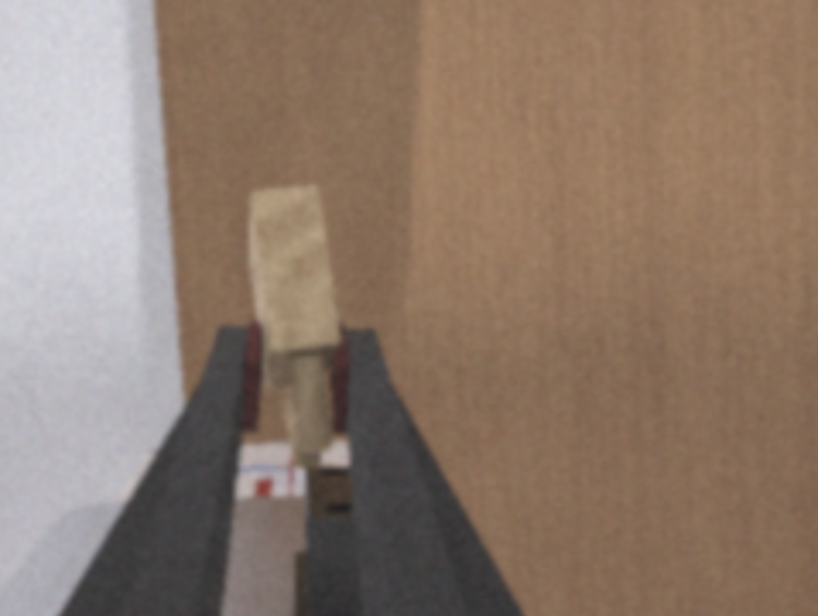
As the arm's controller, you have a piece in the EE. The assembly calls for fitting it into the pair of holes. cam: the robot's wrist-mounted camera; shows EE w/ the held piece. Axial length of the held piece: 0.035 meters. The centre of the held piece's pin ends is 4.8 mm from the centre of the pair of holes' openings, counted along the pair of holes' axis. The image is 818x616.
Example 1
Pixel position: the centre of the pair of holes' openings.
(338, 488)
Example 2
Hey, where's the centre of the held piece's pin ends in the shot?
(312, 459)
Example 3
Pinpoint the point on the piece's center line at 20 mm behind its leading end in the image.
(293, 322)
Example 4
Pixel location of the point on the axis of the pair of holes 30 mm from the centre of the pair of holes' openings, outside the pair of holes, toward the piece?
(331, 279)
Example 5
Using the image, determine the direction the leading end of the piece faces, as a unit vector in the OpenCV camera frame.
[0.13, 0.97, -0.20]
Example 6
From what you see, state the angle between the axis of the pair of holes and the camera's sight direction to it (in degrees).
76
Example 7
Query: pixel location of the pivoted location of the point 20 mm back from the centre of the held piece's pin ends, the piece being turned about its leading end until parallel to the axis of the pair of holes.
(307, 318)
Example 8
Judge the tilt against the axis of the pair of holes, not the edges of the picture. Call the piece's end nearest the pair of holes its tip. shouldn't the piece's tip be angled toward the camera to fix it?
no
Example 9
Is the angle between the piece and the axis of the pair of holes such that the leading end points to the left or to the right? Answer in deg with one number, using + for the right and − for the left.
6
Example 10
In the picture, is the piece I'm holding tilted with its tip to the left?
No
